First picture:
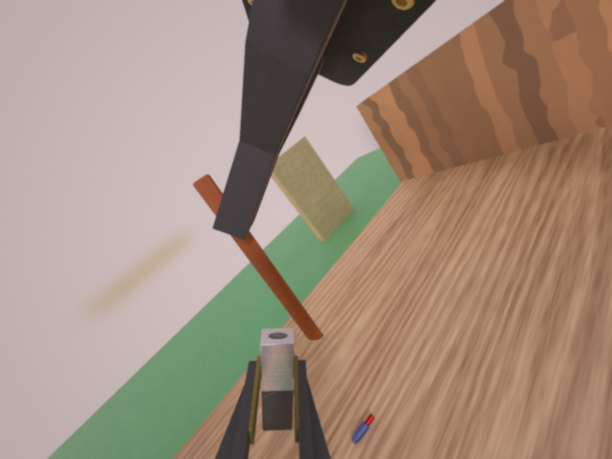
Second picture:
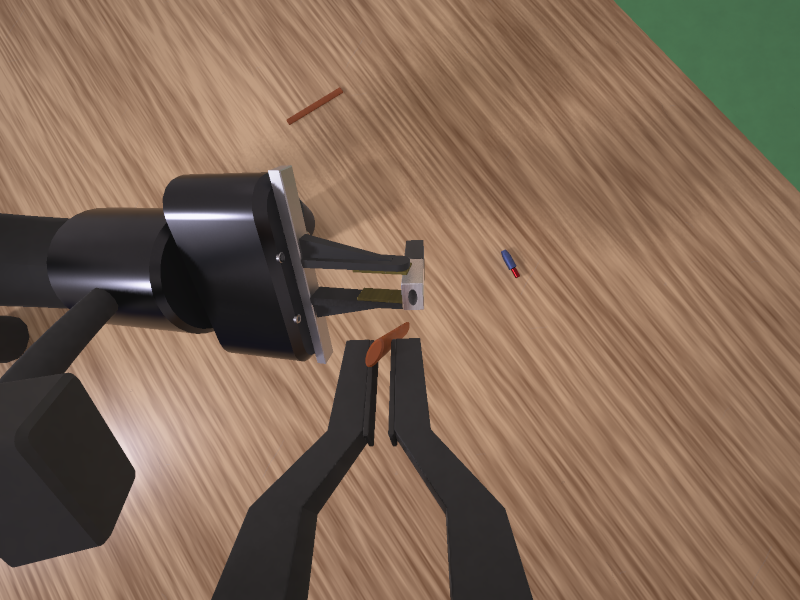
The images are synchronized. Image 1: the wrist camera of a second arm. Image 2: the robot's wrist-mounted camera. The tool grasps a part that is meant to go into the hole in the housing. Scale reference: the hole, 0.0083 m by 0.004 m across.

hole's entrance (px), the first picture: (278, 335)
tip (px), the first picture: (315, 337)
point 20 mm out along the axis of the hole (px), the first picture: (278, 294)
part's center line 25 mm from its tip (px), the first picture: (283, 292)
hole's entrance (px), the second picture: (412, 297)
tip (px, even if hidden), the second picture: (404, 329)
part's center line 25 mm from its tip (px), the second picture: (398, 334)
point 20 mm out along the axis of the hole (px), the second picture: (411, 323)
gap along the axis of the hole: 2.9 mm
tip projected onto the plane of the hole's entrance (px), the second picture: (404, 325)
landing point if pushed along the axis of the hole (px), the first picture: (315, 343)

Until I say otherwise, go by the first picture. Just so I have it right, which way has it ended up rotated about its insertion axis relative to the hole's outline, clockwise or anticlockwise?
Clockwise

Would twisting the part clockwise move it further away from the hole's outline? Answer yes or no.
Yes

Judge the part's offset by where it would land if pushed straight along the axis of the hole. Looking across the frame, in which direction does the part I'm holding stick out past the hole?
To the right.

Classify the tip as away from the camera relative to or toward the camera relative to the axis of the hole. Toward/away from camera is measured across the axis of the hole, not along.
toward

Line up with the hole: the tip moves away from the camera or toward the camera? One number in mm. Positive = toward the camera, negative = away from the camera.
-3.7

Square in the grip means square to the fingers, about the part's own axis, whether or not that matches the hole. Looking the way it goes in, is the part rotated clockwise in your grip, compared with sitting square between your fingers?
Yes

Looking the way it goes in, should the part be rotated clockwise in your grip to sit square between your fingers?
No

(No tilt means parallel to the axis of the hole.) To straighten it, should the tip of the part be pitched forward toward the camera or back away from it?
The tip should be pitched forward toward the camera.

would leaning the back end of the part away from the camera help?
yes

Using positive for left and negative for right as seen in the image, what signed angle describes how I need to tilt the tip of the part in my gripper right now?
32°

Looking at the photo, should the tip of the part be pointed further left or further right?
It should be pointed further left.

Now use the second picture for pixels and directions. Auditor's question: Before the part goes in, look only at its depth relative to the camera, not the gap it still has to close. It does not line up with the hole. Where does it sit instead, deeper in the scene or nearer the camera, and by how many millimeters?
Deeper in the scene, 15.7 mm

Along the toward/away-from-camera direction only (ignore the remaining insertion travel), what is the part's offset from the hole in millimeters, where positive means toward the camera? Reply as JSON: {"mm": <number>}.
{"mm": -15.7}
